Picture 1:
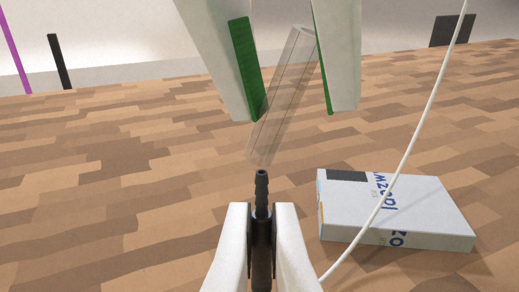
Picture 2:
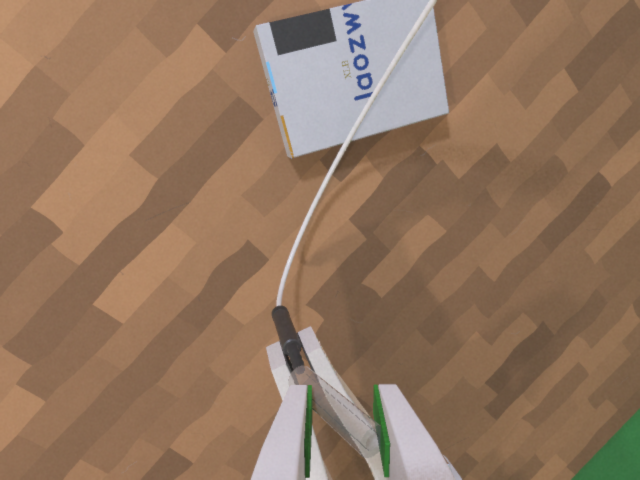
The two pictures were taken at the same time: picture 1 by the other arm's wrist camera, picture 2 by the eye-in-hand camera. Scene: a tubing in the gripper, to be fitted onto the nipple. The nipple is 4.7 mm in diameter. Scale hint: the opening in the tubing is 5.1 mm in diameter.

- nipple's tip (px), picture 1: [261, 172]
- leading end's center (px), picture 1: [258, 157]
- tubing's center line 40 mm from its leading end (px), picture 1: [309, 33]
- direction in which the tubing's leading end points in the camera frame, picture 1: [-0.32, 0.79, 0.53]
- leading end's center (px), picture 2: [299, 377]
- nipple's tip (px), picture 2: [300, 369]
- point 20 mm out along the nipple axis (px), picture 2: [311, 401]
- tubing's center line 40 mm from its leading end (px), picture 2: [371, 440]
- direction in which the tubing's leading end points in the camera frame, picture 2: [-0.54, -0.18, 0.82]
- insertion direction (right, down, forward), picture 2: [-0.23, -0.22, 0.95]
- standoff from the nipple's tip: 5.3 mm
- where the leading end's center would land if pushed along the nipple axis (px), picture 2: [297, 370]
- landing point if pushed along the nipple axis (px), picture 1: [258, 171]

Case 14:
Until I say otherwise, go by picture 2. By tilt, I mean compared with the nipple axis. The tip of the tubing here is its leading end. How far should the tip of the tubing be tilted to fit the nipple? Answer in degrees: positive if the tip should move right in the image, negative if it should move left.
+19°

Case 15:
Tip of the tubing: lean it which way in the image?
Right

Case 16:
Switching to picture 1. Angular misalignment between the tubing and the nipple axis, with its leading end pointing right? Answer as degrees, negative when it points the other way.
-19
